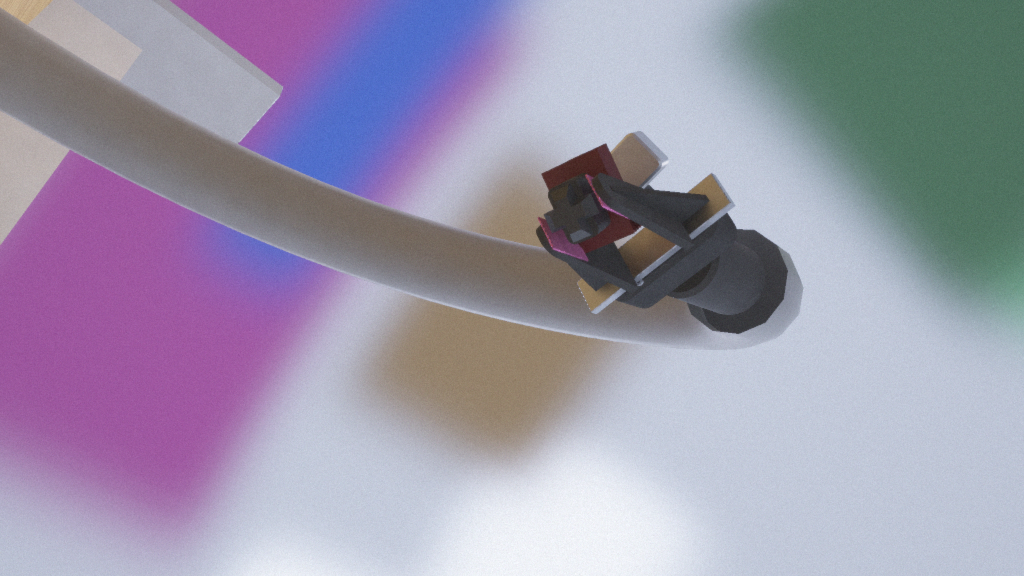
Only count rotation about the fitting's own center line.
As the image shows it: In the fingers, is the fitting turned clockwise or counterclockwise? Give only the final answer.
Clockwise

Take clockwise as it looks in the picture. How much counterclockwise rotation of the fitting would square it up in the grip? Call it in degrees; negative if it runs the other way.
16
